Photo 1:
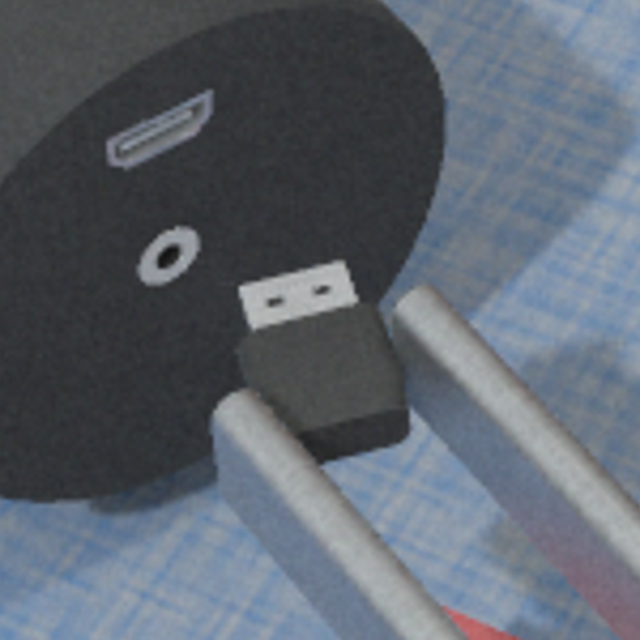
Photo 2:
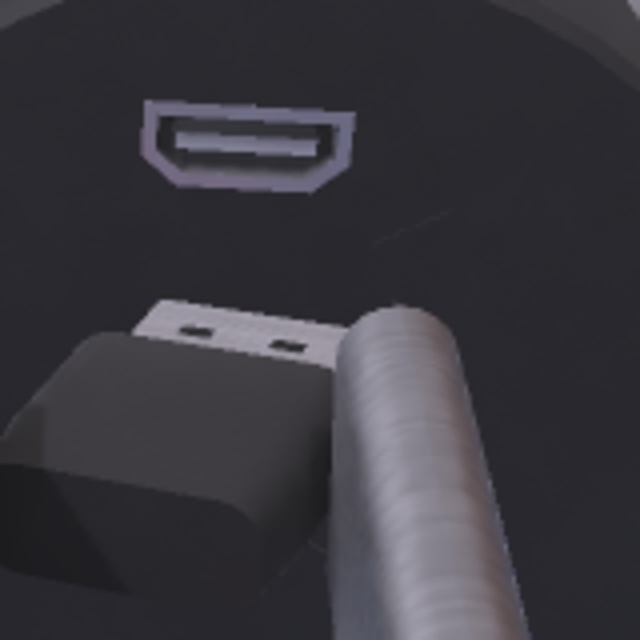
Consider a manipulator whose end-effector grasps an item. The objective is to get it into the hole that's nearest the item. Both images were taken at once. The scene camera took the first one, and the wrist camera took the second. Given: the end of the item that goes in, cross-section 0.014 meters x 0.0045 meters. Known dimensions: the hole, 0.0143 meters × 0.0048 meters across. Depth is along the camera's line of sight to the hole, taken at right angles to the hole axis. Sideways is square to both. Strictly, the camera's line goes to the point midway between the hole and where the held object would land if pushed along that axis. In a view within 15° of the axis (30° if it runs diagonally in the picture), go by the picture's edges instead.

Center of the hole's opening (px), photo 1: [160, 133]
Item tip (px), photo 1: [292, 283]
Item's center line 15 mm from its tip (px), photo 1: [320, 369]
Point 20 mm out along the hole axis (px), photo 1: [241, 222]
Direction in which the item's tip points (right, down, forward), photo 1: [-0.26, -0.67, 0.69]
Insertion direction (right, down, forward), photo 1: [-0.57, -0.57, 0.59]
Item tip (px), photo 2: [261, 343]
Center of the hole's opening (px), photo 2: [246, 148]
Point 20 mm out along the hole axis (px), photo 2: [256, 255]
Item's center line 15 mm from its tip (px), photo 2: [186, 444]
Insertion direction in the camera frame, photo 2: [0.00, -0.46, 0.89]
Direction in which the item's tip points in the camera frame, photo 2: [0.34, -0.41, 0.84]
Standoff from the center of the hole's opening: 32.0 mm
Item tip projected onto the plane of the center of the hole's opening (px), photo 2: [244, 159]
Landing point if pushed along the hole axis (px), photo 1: [160, 138]
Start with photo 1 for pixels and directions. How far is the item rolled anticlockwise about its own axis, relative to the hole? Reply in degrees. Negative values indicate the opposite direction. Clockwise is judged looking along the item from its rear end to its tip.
4
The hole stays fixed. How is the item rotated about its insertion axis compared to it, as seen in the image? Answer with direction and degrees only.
counterclockwise 4 degrees
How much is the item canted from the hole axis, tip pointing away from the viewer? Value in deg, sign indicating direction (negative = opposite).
9
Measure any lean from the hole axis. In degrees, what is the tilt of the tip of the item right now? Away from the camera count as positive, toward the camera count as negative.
+9°
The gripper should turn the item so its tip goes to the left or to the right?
So the tip goes to the left.
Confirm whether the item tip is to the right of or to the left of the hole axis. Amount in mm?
0.5 mm left
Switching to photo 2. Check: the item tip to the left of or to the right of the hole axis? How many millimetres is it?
0.2 mm left
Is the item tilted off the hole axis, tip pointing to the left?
No
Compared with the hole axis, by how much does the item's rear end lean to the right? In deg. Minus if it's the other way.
-20
